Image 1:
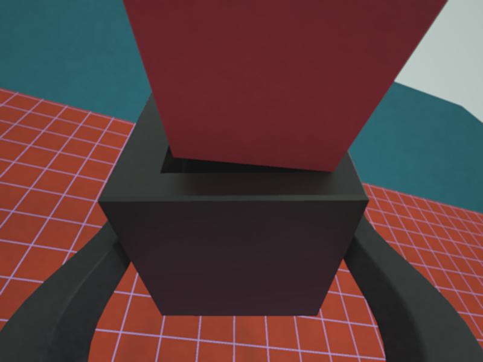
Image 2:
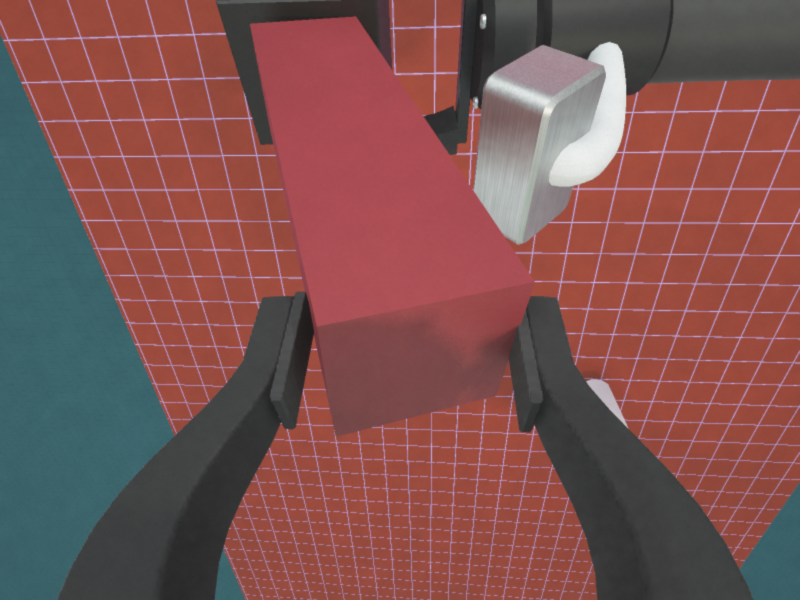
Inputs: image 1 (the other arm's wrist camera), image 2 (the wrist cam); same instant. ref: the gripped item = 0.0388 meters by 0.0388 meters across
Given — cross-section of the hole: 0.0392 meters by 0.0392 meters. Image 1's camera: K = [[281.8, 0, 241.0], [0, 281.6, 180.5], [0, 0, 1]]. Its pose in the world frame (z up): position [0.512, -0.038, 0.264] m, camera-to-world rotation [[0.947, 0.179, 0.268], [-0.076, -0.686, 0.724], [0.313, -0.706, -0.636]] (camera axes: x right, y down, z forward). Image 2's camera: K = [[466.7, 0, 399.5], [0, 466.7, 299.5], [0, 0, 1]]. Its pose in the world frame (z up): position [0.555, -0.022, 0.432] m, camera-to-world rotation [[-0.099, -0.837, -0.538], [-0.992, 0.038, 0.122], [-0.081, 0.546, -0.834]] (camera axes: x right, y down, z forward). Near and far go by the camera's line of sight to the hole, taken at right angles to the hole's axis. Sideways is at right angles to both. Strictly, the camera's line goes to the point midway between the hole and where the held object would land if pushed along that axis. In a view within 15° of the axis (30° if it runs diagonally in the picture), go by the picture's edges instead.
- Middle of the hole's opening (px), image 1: (240, 127)
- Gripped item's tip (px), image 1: (257, 103)
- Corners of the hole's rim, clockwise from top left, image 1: (184, 95), (298, 94), (321, 172), (159, 173)
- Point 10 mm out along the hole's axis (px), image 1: (240, 95)
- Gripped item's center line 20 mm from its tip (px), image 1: (266, 37)
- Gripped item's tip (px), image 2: (310, 74)
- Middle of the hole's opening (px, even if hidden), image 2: (315, 76)
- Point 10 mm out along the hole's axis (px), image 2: (311, 89)
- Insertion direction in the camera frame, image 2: [0.03, -0.79, 0.61]
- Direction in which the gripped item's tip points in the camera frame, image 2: [-0.28, -0.71, 0.64]
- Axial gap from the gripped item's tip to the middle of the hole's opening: 7.6 mm
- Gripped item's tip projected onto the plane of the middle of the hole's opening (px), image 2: (313, 65)
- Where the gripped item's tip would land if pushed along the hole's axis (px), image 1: (257, 127)
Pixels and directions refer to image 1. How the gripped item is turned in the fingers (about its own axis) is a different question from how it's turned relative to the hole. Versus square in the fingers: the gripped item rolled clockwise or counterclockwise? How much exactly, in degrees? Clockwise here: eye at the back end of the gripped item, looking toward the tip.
Clockwise, 3.5°
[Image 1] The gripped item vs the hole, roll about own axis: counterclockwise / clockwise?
Clockwise
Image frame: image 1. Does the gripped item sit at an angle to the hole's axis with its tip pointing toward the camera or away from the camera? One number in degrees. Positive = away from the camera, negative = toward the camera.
18.0
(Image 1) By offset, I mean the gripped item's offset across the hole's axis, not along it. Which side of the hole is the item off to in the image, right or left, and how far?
Right, 4.8 mm
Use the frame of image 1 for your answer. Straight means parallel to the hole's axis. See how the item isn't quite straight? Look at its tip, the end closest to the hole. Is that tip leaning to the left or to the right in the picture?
Left
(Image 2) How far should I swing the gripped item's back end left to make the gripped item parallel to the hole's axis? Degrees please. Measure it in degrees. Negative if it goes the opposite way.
14.7
